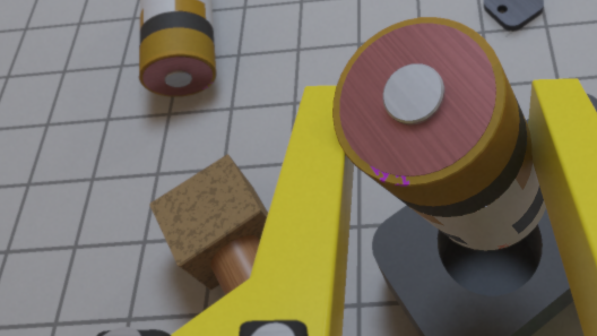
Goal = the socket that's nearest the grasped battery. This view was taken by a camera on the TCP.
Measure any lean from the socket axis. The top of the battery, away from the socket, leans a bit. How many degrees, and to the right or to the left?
12° to the left

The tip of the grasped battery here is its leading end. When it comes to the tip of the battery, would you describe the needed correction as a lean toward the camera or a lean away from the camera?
Toward

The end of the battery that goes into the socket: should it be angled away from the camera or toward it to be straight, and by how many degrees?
Toward the camera, 8°

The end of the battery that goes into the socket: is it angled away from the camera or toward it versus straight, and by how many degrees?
Away from the camera, 8°

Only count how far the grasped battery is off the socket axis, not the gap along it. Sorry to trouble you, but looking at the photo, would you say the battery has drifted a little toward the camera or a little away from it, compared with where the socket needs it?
toward

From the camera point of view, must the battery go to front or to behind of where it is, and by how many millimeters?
To behind, 2 mm

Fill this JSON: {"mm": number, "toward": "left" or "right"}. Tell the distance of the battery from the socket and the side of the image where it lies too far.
{"mm": 1, "toward": "left"}

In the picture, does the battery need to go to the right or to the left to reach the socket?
It needs to go to the right.

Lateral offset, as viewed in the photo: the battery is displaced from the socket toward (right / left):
Left
